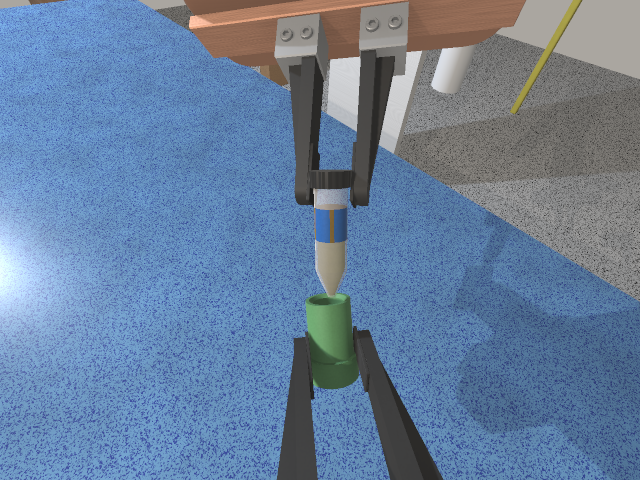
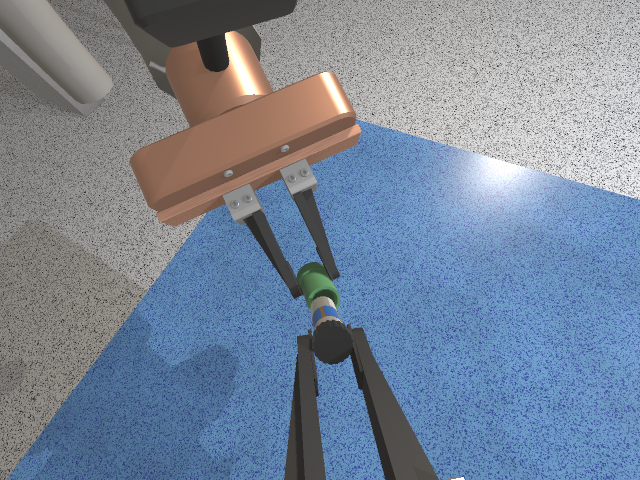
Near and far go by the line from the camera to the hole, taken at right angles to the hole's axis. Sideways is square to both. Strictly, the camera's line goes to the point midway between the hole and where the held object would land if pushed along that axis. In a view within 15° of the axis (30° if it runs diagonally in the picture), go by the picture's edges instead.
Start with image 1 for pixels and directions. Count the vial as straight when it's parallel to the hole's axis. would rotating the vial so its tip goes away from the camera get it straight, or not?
no
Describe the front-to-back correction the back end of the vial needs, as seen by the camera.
Leaning away from the camera
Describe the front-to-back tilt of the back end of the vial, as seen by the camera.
Leaning toward the camera
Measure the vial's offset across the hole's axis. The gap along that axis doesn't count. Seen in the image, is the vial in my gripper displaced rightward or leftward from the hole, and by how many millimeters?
Rightward, 1.7 mm
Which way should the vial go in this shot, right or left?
It should go left.
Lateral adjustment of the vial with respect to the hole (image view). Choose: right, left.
Left
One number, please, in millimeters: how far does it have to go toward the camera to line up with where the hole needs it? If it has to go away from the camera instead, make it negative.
-2.5 mm
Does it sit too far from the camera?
No.
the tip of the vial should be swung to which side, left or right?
right
